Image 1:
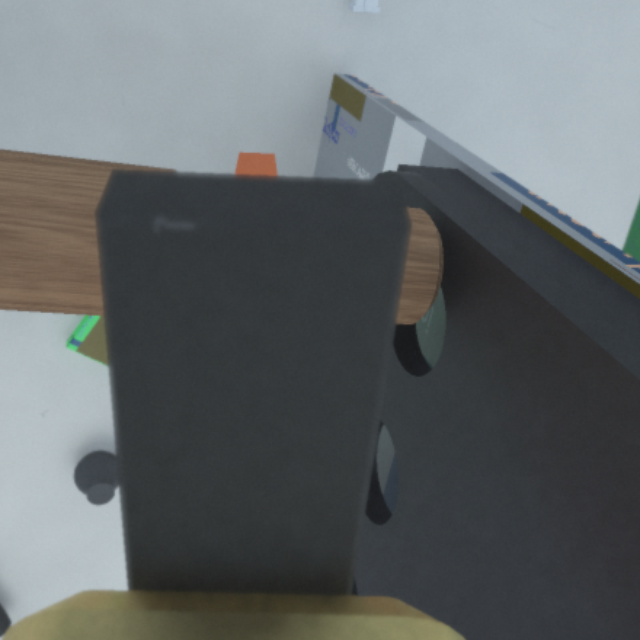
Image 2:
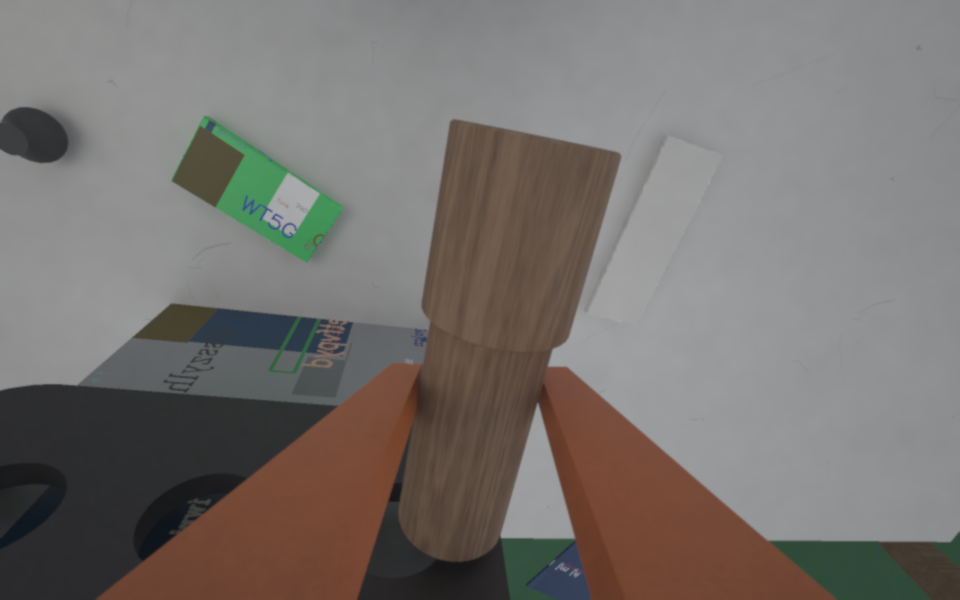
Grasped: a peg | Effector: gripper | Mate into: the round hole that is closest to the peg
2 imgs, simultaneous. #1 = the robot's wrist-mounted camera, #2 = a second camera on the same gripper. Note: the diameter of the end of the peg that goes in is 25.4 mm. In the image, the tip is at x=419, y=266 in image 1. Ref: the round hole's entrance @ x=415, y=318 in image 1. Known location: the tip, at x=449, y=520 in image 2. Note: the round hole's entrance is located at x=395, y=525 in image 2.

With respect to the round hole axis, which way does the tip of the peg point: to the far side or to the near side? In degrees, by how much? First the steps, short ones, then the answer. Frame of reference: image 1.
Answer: If it were straight, the peg would be seen about 61° from end-on
It's seen about 63° from end-on
Its rear end leans 63 - 61 = 2° to the far side, so its tip points to the near side
So: 2° to the near side
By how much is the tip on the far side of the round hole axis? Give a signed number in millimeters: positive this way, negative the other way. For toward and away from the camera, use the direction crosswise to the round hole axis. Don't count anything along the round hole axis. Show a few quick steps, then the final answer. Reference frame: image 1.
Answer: Image 1: tip at x=419, y=266, round hole at x=415, y=318
Image 2: tip at x=449, y=520, round hole at x=395, y=525
Let g be the gap along the axis, d the offset away from image 1's camera, and s the offset downward in image 1
s ≈ -11.5 mm
In image 1 it looks -0.9 mm out along the axis: 0.88 g + 0.48 d + 0.02 s = -0.9
In image 2 it looks 12.9 mm across the axis (right is positive): -0.51 d - 0.86 s = 12.9
Solving: g = 2.5 mm, d = -5.9 mm
So: -5.9
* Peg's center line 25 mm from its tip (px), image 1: x=311, y=257
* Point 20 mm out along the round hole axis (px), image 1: x=334, y=317
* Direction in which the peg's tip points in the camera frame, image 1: [0.96, 0.09, 0.27]
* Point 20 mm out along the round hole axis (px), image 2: x=403, y=463
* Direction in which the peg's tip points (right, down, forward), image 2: [-0.19, 0.92, 0.36]
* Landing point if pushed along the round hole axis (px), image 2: x=448, y=527
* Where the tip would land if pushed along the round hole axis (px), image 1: x=429, y=267
